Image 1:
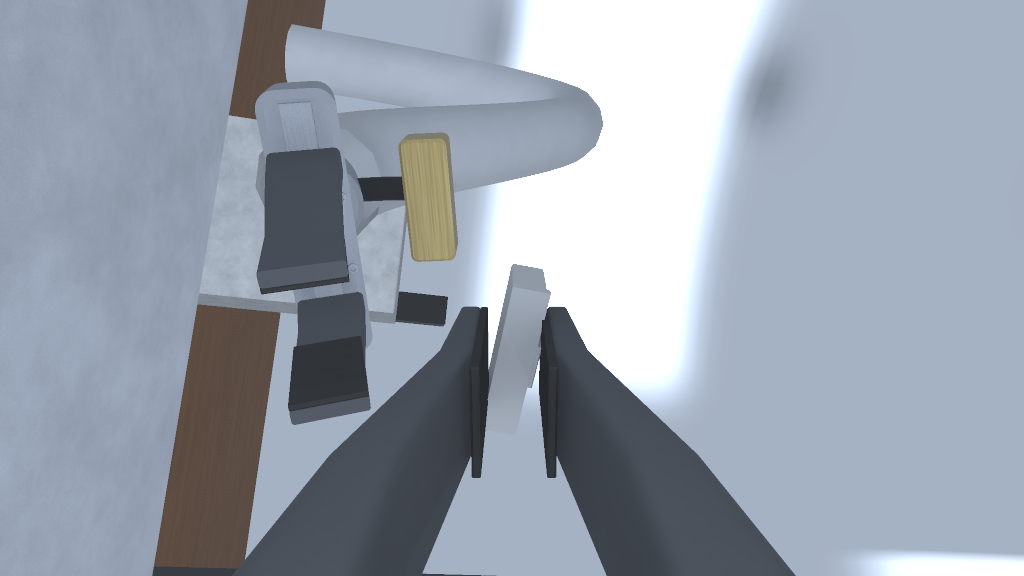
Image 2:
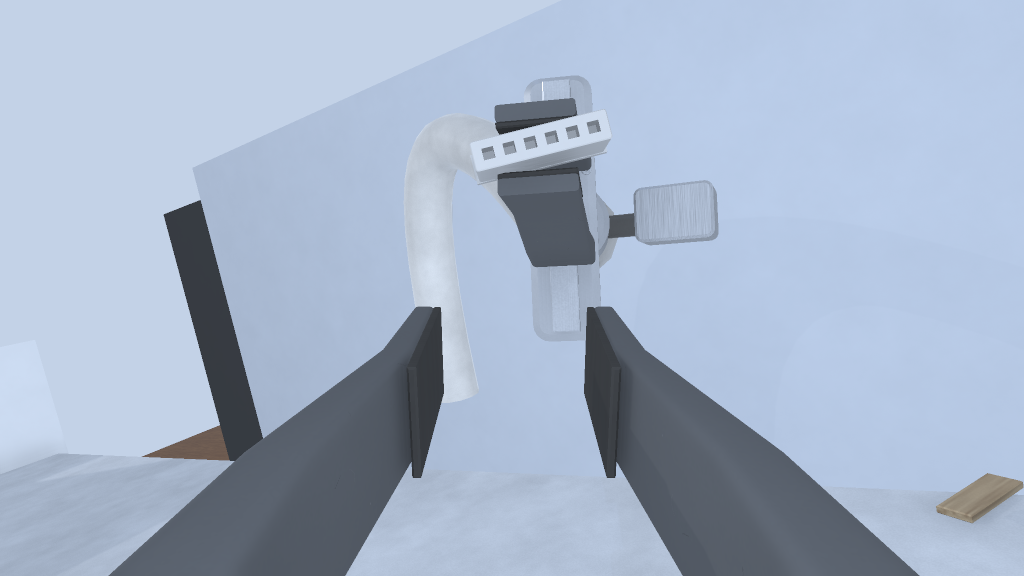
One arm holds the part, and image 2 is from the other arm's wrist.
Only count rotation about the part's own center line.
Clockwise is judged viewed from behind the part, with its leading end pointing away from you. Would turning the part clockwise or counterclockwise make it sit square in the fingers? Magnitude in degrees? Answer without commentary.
12 degrees counterclockwise

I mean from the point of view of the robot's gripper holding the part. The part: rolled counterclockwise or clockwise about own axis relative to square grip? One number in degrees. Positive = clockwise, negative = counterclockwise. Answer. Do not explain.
+12
